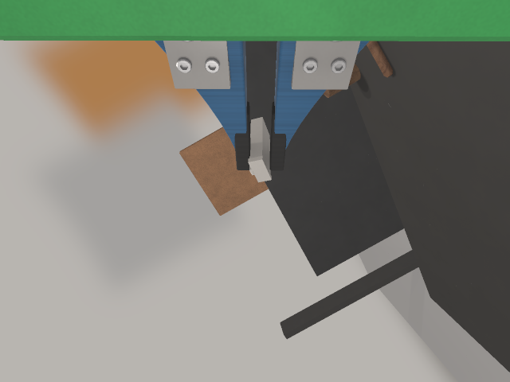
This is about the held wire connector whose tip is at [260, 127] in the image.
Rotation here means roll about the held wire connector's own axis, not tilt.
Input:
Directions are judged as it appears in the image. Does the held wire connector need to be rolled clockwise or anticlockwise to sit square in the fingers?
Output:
clockwise
